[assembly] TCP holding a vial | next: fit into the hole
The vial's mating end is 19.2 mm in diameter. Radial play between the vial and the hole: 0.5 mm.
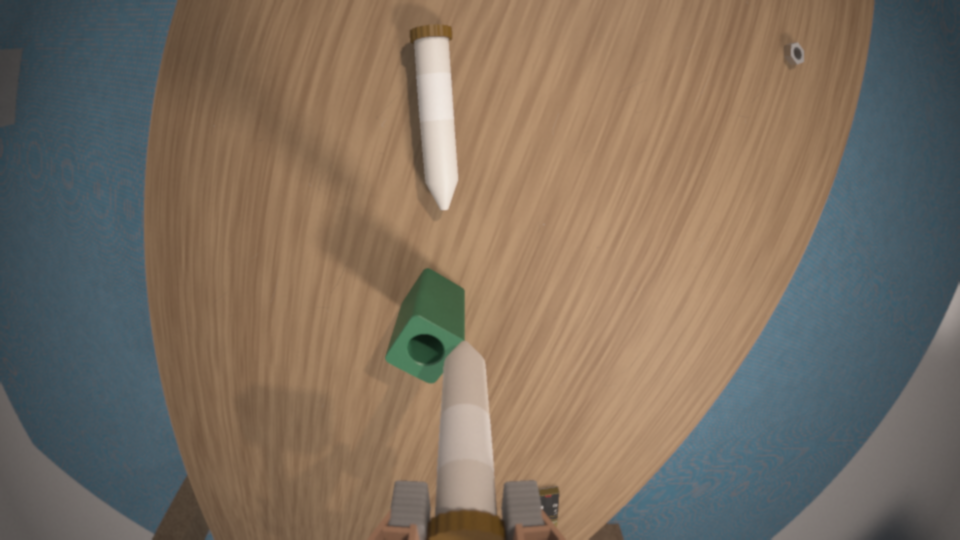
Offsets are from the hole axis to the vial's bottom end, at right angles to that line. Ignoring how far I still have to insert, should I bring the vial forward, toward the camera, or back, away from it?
I should bring it back.
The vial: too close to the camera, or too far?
Too close
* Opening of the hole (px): [425, 350]
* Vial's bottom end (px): [464, 344]
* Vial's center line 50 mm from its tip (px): [464, 415]
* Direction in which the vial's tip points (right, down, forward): [-0.04, -0.40, 0.92]
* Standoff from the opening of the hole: 11.7 mm
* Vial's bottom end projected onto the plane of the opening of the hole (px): [464, 332]
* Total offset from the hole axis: 24.5 mm
